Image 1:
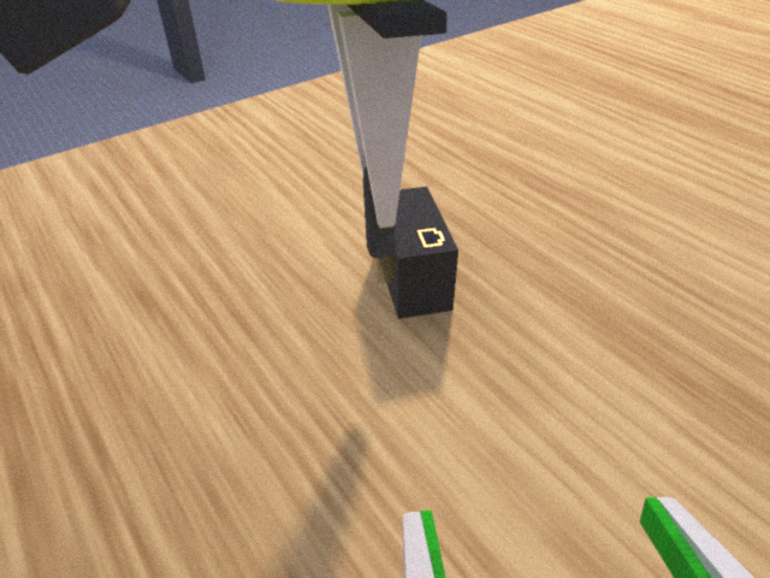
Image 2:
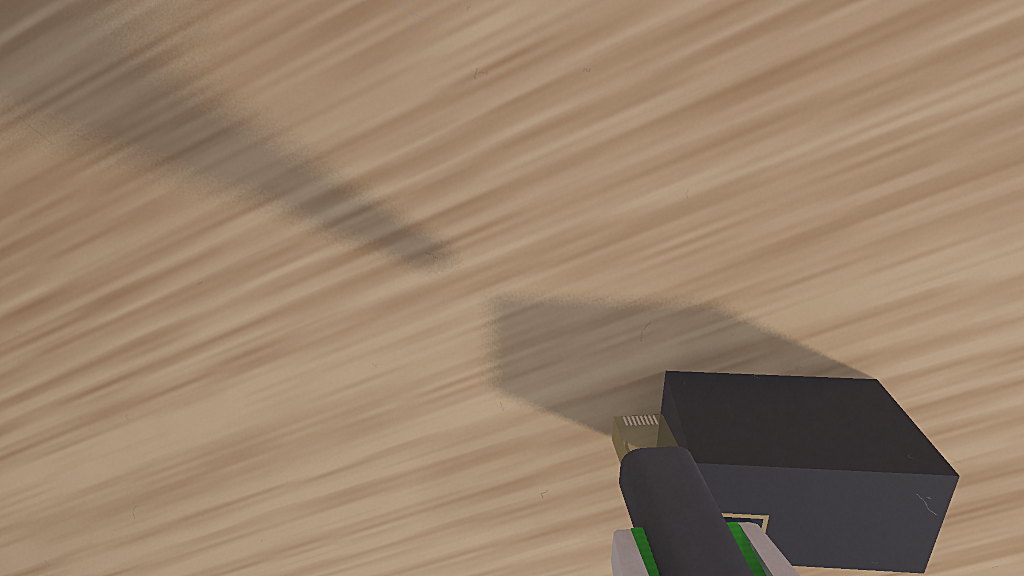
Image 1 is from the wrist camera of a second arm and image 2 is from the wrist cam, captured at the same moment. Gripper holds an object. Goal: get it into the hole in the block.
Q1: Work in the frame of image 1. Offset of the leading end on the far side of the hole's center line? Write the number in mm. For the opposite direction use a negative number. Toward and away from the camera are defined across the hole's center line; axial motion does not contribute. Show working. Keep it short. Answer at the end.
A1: Image 1: leading end at (382, 277), hole at (429, 237)
Image 2: leading end at (636, 426), hole at (736, 528)
Let g be the gap along the axis, d the offset away from image 1's camera, and s the offset to the right in image 1
s ≈ -23.6 mm
In image 1 it looks -20.0 mm out along the axis: 0.8 g + 0.6 d + 0.03 s = -20.0
In image 2 it looks -14.3 mm across the axis (right is positive): 0.81 d - 0.59 s = -14.3
Solving: g = 2.0 mm, d = -34.8 mm
Answer: -34.8
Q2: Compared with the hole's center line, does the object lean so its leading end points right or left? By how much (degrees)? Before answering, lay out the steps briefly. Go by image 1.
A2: Leading end at (382, 277)
20 mm back along its center line: (380, 240)
If it were straight, that would be at (381, 244)
The difference has a component of 1.3 px left
At about 2.16 px/mm, that's 1.3 / 2.16 = 0.6 mm
Its rear end leans asin(0.6 / 20) = 2° that way, so its leading end points right
Answer: 2 deg right
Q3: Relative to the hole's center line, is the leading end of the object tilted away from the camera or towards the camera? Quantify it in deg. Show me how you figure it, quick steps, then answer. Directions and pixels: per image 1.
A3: If it were straight, the object would be seen about 49° from end-on
It's seen about 58° from end-on
Its rear end leans 58 - 49 = 9° away from the camera, so its leading end points towards the camera
Answer: 9 deg towards
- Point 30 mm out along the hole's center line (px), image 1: (432, 188)
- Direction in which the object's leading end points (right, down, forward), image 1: [0.04, 0.84, 0.55]
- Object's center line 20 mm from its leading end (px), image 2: (661, 485)
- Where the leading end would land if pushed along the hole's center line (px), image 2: (635, 421)
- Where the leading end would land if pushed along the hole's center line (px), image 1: (382, 280)
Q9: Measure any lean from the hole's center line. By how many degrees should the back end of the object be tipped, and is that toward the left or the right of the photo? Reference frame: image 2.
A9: 8°, toward the left.
